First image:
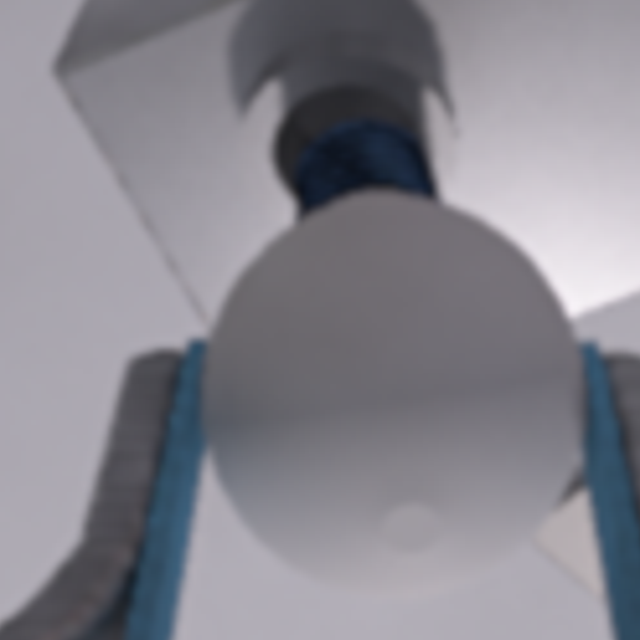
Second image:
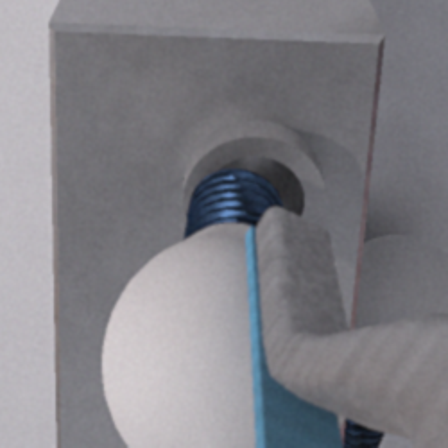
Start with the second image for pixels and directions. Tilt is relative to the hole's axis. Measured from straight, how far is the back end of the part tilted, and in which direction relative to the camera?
4°, away from the camera
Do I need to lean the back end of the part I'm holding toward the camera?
Yes.
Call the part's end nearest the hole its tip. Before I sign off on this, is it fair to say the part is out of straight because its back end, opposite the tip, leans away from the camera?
Yes
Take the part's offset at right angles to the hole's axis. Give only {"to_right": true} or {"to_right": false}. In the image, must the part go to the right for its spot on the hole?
{"to_right": true}
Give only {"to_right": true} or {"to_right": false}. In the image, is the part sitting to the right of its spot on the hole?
{"to_right": false}
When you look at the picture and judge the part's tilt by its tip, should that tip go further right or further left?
The tip should go further left.
